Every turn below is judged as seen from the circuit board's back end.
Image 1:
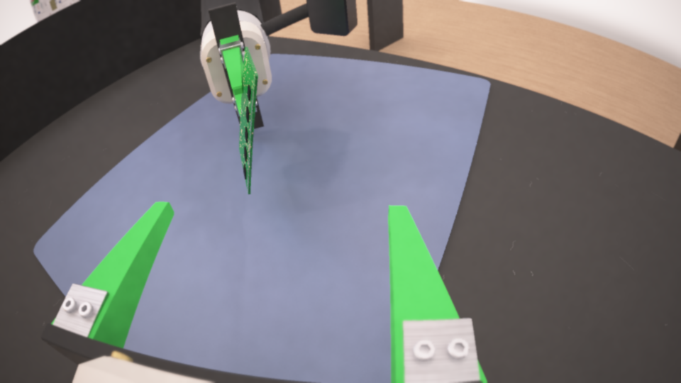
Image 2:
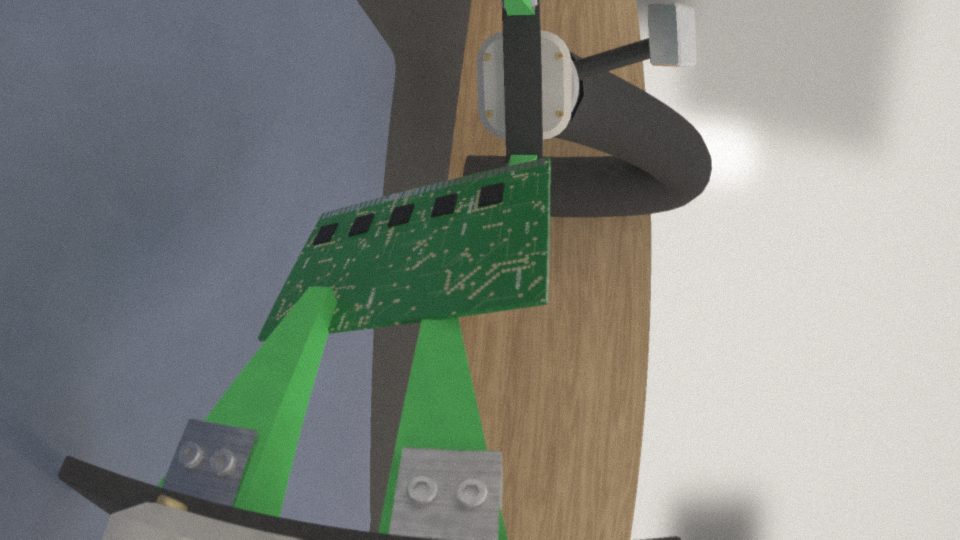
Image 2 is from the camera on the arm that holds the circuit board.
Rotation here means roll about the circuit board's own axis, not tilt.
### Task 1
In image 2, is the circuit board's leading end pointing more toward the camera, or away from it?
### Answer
away
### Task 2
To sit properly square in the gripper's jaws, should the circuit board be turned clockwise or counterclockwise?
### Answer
clockwise
